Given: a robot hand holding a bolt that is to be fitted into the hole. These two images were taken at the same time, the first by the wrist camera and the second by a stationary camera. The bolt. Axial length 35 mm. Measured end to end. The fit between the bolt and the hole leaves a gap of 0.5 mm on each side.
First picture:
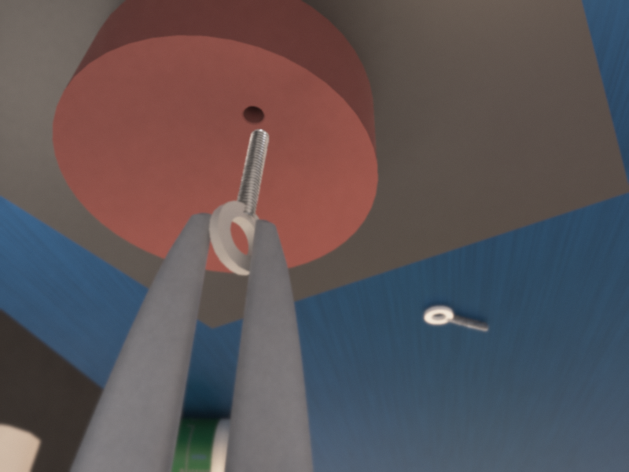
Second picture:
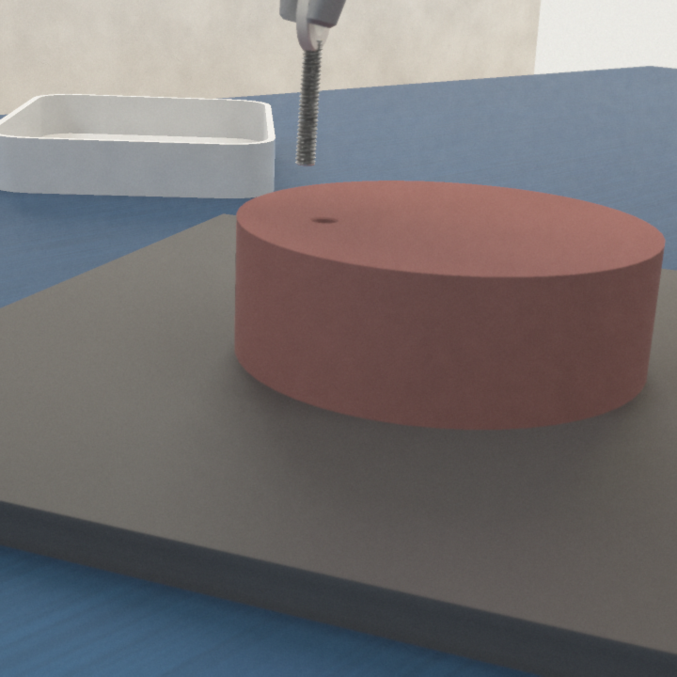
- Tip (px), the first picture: (260, 135)
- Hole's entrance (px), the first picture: (253, 115)
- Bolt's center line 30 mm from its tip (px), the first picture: (238, 245)
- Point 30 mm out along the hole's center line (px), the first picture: (237, 210)
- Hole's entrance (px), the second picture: (324, 220)
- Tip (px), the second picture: (305, 164)
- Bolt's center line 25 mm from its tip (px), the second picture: (313, 31)
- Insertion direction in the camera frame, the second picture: [-0.04, 0.95, 0.31]
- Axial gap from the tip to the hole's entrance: 0.0108 m
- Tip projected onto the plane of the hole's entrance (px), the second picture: (303, 218)
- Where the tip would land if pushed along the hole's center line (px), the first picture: (265, 105)

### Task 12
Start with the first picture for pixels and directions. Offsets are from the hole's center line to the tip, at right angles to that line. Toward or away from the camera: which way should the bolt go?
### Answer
Away from the camera

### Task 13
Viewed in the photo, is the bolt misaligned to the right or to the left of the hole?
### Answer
Right

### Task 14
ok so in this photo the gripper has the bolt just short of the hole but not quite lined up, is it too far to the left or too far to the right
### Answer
too far to the right

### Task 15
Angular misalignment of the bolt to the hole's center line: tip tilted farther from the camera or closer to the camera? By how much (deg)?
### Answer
Closer, 1°

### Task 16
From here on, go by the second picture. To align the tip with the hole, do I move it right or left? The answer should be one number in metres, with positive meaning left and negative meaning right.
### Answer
-0.0042
